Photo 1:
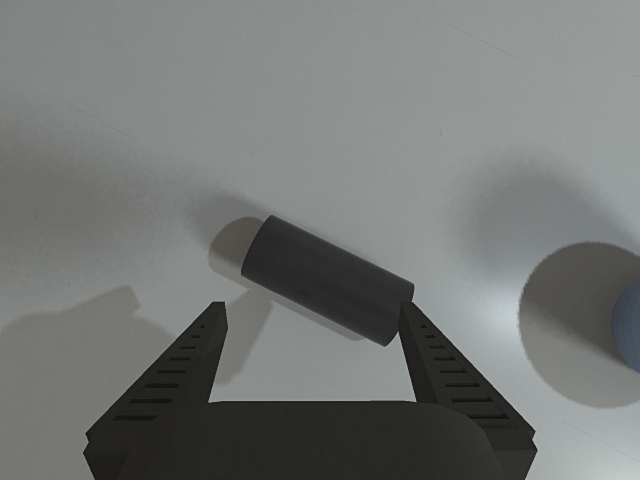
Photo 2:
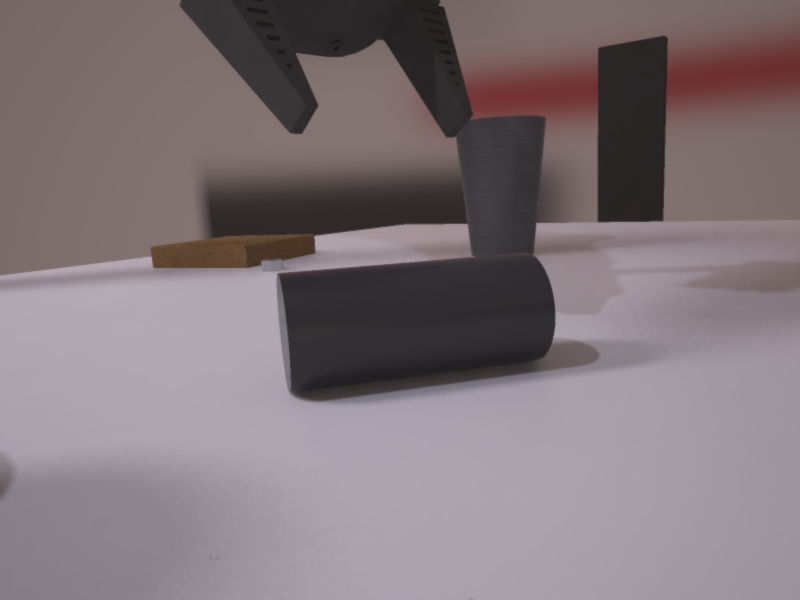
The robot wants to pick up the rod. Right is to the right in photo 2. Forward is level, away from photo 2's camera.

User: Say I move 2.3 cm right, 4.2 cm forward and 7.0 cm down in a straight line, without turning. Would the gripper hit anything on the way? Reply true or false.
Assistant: false
